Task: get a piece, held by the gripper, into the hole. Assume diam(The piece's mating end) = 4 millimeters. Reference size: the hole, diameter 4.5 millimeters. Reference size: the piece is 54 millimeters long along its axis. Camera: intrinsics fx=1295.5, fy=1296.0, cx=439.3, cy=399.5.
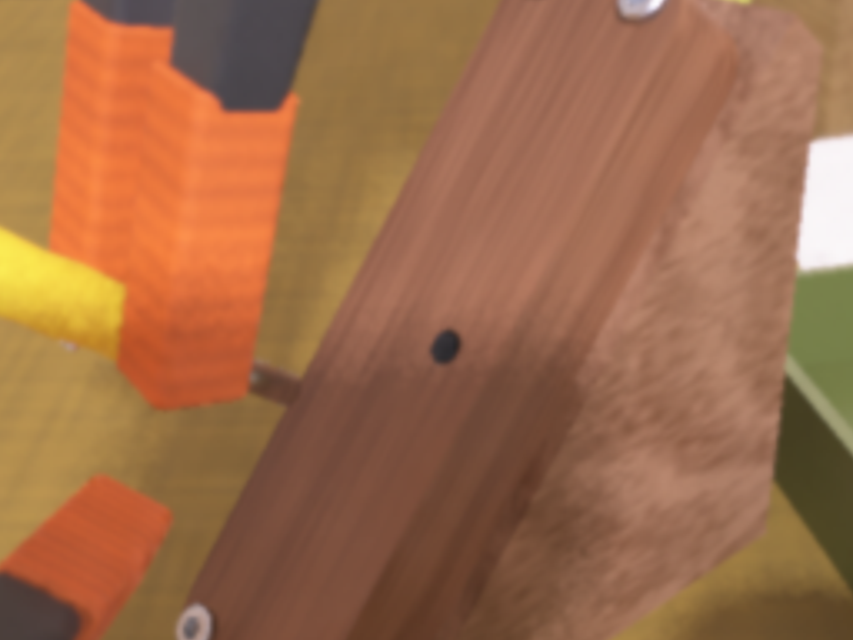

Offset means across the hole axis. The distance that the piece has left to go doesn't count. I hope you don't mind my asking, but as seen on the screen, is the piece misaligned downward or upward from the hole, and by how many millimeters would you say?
Downward, 12 mm

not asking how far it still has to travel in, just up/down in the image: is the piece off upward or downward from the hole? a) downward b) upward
a

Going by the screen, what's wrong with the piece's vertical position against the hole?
It's low

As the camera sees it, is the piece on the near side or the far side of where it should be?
the far side

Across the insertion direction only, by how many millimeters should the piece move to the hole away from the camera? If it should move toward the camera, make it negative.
-7 mm

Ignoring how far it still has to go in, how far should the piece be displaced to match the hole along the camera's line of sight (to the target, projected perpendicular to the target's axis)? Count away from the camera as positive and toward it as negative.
-7 mm
